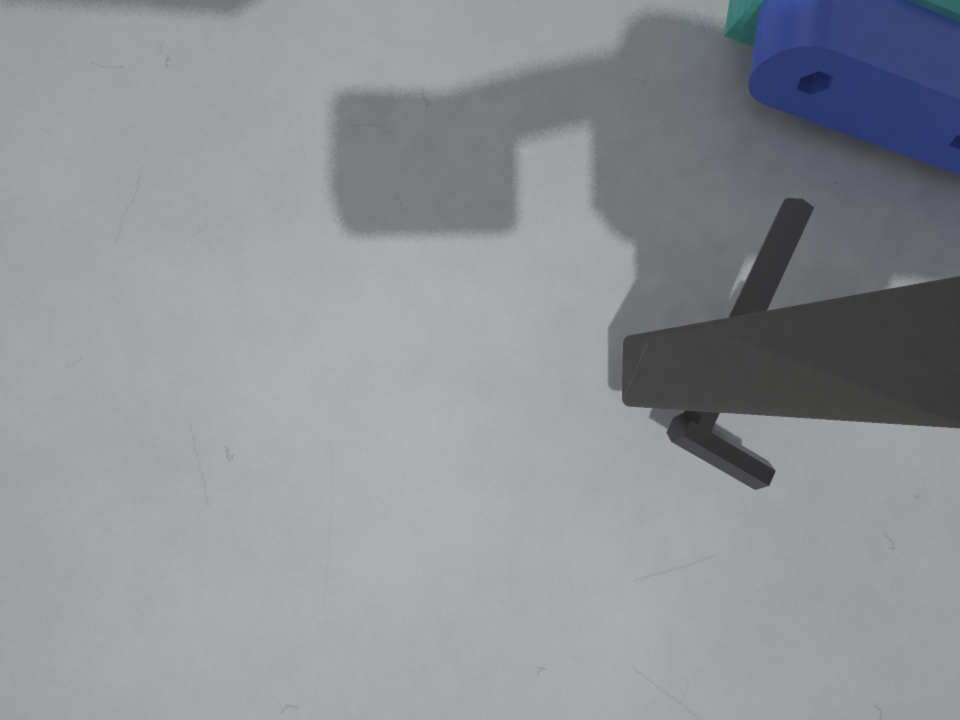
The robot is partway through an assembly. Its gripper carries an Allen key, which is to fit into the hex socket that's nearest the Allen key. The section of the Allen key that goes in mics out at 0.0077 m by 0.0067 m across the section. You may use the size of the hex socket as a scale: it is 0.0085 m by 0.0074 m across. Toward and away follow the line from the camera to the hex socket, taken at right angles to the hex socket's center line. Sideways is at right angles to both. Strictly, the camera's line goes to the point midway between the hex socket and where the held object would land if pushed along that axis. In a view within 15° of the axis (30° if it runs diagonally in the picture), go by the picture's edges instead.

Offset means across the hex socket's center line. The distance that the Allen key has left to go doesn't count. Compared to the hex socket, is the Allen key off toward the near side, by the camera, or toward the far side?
Toward the near side, 3.9 mm.
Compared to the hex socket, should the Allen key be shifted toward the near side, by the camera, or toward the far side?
Toward the far side, 3.9 mm.
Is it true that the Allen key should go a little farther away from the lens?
Yes
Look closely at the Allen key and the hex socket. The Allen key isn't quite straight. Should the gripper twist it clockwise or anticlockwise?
anticlockwise
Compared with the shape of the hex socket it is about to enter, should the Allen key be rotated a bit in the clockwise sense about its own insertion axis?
No
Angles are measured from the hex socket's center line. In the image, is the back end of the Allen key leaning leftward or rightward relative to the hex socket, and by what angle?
Leftward, 14.7°
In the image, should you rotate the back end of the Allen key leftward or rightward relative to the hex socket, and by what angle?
Rightward, 14.7°
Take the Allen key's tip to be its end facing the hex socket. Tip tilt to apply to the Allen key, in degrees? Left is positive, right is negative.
+14.7°
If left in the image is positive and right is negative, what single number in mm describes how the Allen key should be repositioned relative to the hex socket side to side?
-0.6 mm
